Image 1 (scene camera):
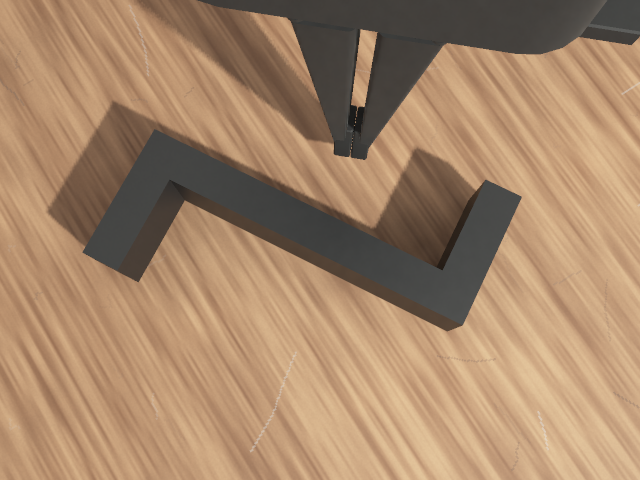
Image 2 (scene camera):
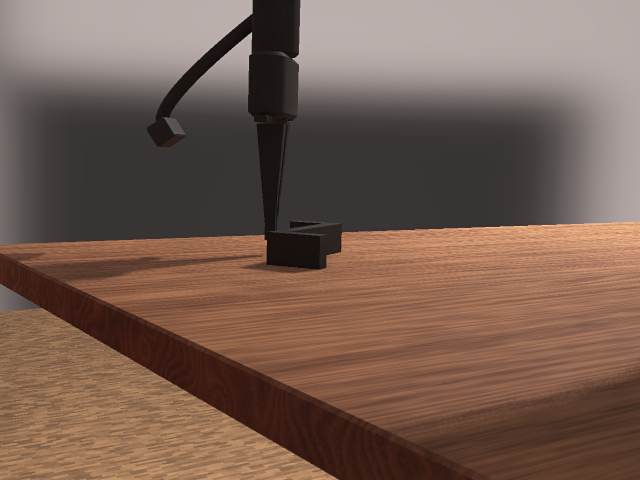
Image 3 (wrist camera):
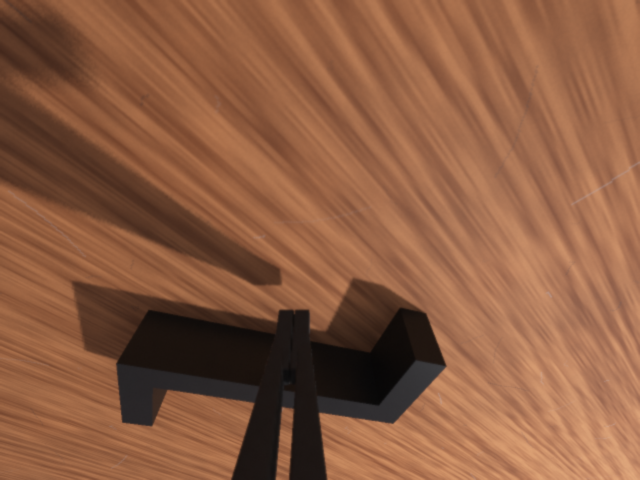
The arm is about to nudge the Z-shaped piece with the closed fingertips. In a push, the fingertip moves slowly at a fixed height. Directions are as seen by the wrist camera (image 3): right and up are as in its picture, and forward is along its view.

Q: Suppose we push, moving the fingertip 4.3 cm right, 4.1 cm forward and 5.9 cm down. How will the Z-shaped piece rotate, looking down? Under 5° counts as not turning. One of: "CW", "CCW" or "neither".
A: CW

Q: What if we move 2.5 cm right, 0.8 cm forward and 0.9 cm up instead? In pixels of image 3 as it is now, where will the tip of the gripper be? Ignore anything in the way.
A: [348, 293]

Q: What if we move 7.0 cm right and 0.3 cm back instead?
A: [451, 318]
